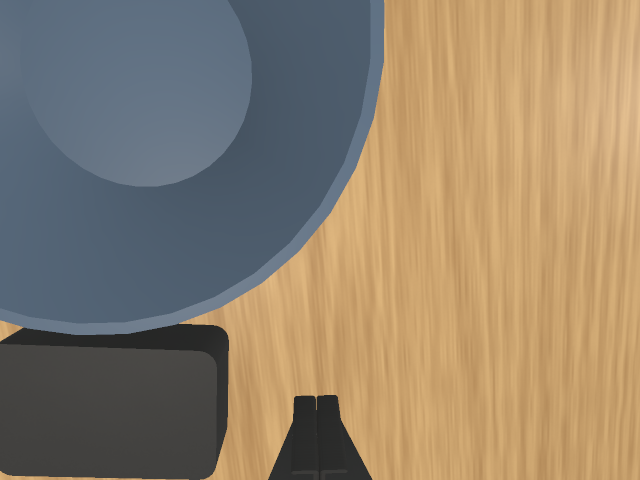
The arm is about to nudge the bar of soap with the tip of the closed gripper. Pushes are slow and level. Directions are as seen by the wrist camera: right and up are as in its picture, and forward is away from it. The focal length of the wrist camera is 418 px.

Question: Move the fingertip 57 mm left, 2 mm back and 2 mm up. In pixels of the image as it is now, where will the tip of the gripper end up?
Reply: (163, 404)

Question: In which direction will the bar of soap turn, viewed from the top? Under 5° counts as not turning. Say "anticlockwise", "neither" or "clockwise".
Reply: neither

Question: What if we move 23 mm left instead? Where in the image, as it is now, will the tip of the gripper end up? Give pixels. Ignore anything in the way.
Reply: (256, 408)
